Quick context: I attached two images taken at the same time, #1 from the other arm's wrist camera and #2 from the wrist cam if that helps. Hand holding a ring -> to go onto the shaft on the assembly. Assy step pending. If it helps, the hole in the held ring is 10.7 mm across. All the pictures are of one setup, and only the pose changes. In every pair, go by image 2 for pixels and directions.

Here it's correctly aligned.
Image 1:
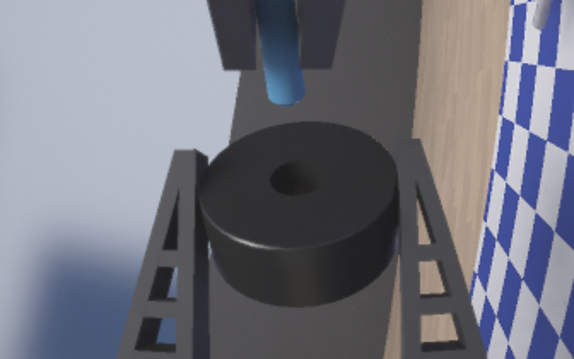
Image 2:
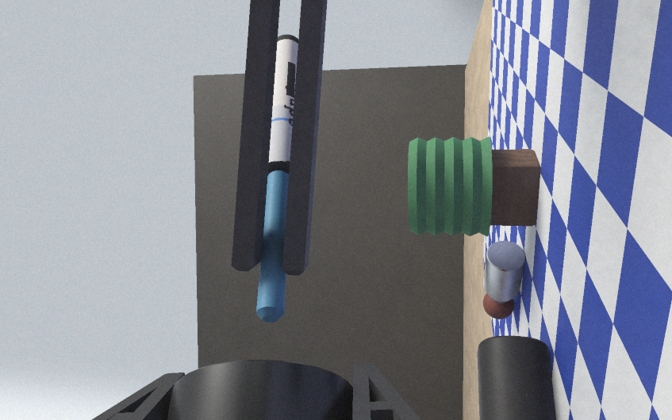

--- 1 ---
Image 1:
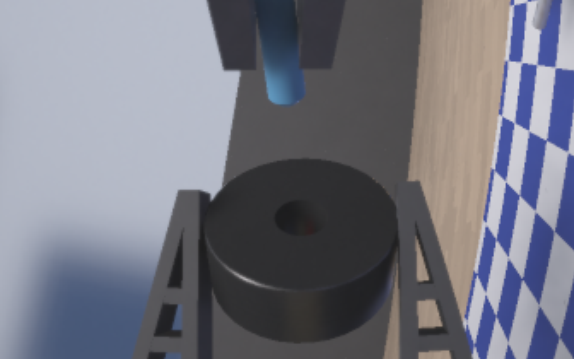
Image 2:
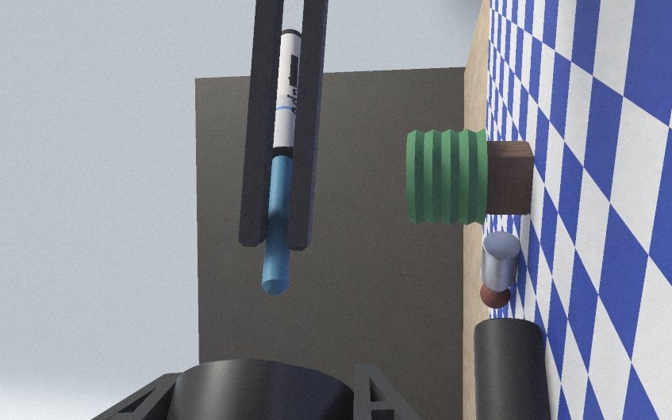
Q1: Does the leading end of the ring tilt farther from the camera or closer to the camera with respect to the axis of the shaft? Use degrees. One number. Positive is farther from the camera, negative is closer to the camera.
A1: -1.1

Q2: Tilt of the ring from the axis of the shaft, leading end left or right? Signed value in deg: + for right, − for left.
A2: 4.3

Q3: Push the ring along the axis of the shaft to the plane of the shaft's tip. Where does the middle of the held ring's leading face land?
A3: (273, 287)

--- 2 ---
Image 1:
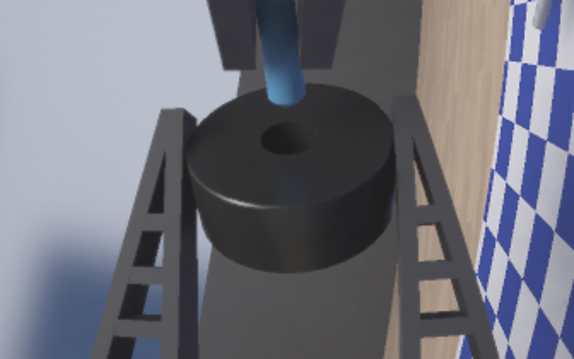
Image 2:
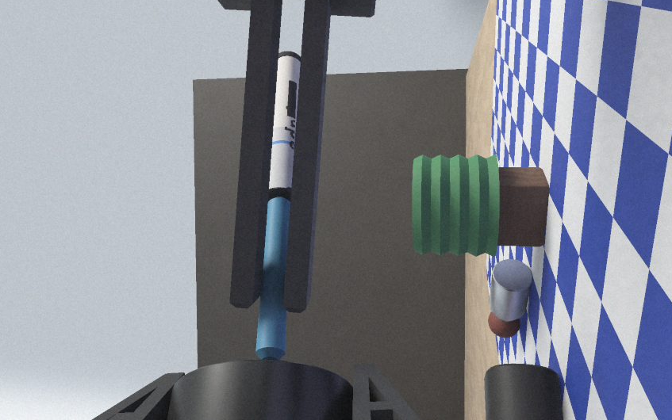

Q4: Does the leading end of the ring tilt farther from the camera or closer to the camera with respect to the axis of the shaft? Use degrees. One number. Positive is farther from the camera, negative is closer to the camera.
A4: 0.0

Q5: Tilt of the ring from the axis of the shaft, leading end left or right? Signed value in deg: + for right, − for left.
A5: 0.0

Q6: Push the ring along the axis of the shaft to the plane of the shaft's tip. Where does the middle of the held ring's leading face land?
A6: (267, 359)

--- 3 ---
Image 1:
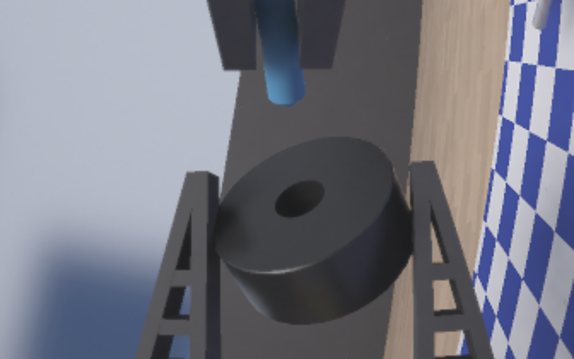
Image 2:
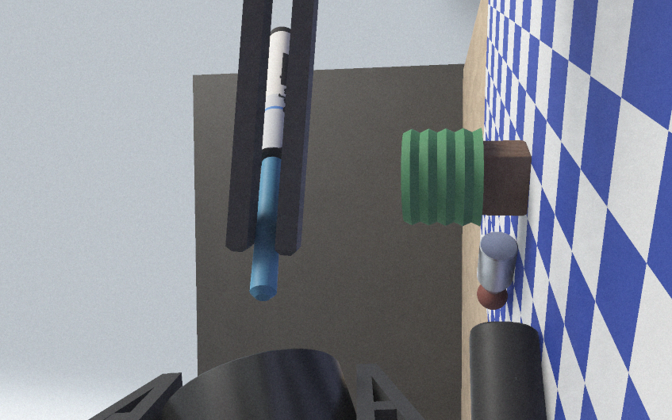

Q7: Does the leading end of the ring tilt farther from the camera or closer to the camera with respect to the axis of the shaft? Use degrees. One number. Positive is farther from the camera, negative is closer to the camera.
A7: 3.8

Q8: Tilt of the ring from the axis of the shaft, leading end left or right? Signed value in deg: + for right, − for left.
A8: -16.1

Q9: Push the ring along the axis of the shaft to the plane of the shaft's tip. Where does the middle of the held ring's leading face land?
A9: (262, 298)
